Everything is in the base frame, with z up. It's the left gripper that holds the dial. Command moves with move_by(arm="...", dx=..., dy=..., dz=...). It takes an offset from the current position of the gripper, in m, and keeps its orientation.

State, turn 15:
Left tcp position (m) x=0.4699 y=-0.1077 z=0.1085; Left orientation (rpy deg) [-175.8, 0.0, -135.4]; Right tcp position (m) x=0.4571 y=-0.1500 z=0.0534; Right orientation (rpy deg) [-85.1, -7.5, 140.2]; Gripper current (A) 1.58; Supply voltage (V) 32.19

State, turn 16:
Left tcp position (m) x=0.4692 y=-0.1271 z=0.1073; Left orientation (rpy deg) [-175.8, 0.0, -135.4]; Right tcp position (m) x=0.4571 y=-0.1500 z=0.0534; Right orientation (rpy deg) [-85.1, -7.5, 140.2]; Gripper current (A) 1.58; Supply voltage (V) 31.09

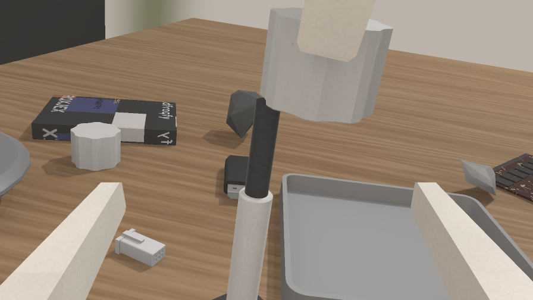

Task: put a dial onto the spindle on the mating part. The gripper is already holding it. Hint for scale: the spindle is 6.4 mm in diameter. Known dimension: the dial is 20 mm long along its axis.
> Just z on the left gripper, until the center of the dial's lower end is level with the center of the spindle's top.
move_by(arm="left", dx=0.0000, dy=0.0000, dz=-0.0017)

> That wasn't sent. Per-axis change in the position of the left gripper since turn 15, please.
x=-0.0007 y=-0.0194 z=-0.0012

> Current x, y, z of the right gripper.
x=0.4571 y=-0.1500 z=0.0534
